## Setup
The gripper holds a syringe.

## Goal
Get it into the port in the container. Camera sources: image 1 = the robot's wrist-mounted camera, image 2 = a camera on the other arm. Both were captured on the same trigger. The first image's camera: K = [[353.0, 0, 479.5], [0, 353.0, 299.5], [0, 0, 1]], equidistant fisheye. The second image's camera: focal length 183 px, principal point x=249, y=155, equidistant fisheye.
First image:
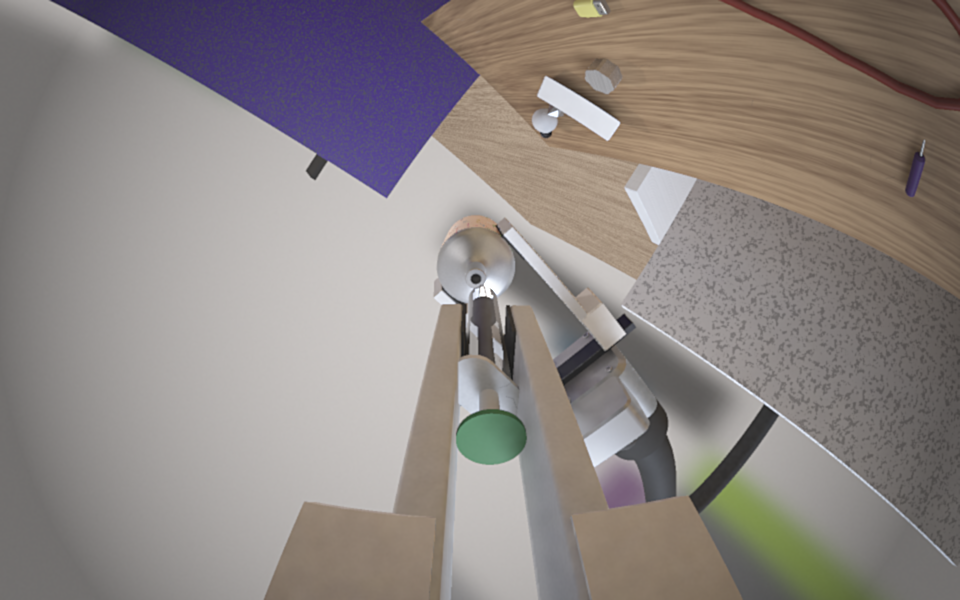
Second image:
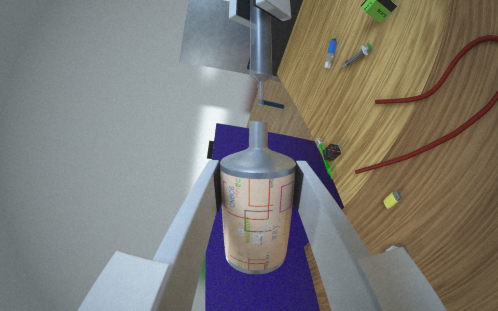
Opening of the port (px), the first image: x=475, y=278
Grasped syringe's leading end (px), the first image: x=482, y=287
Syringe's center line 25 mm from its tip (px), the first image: x=483, y=307
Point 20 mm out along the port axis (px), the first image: x=476, y=292
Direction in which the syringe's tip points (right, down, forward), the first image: [-0.01, -0.34, 0.94]
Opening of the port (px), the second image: x=258, y=121
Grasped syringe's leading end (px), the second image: x=260, y=105
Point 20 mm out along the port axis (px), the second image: x=258, y=84
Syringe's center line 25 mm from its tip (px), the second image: x=260, y=59
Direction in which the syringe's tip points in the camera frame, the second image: [-0.01, 0.98, 0.20]
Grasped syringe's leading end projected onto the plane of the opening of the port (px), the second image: x=260, y=121
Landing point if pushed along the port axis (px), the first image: x=481, y=281
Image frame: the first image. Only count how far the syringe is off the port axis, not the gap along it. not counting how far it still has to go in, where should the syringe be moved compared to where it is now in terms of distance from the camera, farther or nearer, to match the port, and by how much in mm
nearer, 1.6 mm
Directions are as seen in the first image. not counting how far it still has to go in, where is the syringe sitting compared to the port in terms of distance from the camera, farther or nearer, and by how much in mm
farther, 1.6 mm
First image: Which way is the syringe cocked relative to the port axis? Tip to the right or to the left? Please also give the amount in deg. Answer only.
0°
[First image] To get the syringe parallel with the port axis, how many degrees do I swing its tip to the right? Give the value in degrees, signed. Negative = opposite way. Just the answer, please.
0
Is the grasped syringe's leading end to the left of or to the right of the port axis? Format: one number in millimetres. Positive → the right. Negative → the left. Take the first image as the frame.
2.7
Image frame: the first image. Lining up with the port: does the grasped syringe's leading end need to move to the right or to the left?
Left
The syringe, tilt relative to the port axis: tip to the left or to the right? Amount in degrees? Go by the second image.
0°
